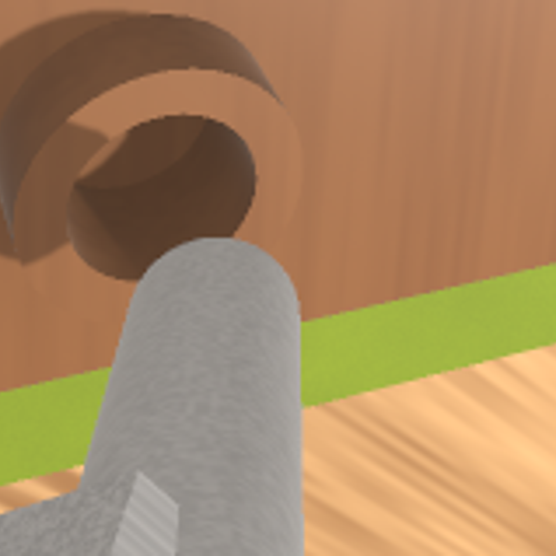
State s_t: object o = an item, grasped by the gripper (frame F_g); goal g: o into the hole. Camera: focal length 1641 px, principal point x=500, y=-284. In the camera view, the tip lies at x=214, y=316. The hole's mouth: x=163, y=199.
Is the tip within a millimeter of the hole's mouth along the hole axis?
no
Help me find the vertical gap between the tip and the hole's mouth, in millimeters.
21.0 mm
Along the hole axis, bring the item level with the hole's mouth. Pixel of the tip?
x=162, y=198
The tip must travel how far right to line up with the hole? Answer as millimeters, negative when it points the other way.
+0.1
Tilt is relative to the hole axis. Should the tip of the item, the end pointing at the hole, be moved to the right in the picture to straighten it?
No
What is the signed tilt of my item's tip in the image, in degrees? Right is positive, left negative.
10°
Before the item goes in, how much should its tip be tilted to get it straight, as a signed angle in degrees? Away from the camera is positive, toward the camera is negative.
-26°
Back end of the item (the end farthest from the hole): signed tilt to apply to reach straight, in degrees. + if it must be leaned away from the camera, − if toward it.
26°
